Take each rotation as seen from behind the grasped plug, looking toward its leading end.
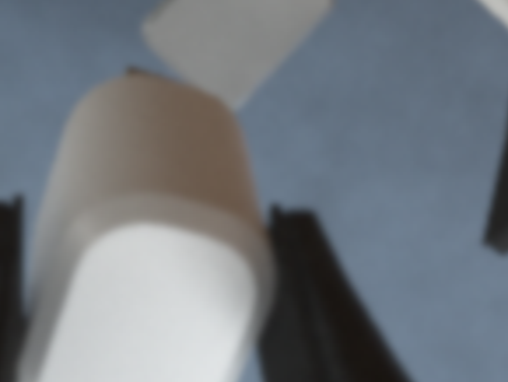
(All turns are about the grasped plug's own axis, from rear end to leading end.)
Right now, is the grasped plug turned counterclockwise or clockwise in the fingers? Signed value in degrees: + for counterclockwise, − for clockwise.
-14.9
